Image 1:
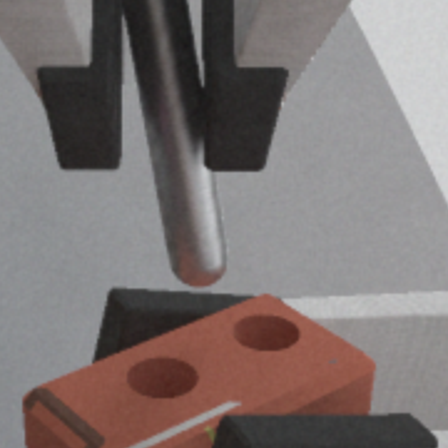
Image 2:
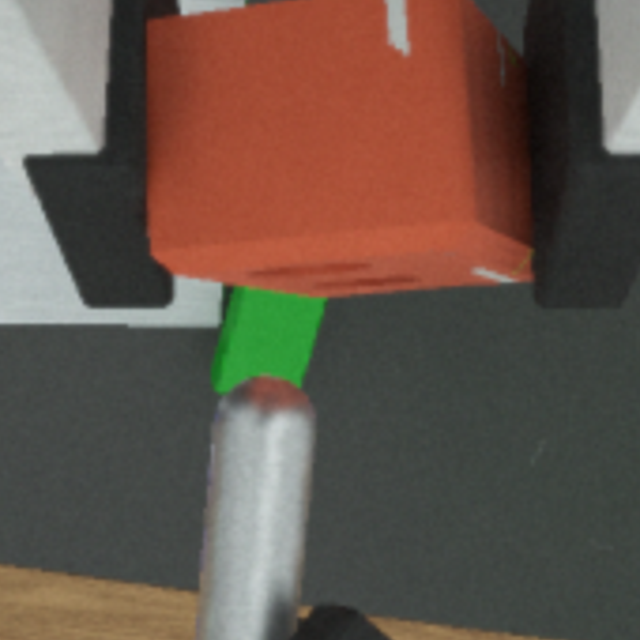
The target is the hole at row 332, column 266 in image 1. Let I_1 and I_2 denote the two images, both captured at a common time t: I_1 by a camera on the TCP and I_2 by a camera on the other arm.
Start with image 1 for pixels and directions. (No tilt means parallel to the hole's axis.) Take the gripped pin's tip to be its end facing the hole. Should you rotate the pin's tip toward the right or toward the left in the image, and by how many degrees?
Toward the left, 10°
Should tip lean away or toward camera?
away
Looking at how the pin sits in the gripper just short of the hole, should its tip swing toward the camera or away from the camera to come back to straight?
Its tip should swing 6° away from the camera.
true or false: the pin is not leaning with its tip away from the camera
true
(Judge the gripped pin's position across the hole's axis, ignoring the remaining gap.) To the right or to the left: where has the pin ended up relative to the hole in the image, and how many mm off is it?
To the left, 7.6 mm
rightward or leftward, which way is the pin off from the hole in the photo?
leftward
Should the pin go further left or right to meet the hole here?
right
